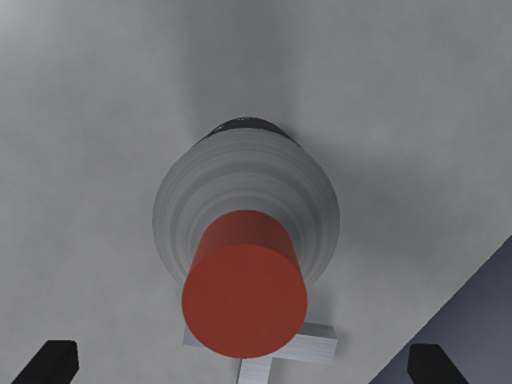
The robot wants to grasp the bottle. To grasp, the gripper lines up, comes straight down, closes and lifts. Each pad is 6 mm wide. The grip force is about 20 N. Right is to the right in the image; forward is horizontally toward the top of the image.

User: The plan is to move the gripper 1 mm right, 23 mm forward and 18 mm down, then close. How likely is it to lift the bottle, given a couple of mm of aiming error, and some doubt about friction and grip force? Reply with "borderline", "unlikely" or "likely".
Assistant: likely

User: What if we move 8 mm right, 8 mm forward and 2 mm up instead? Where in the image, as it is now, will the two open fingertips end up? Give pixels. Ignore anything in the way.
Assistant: (105, 332) and (446, 336)

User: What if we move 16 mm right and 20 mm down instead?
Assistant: (160, 311) and (432, 314)

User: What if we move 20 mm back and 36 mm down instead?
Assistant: (128, 338) and (362, 340)
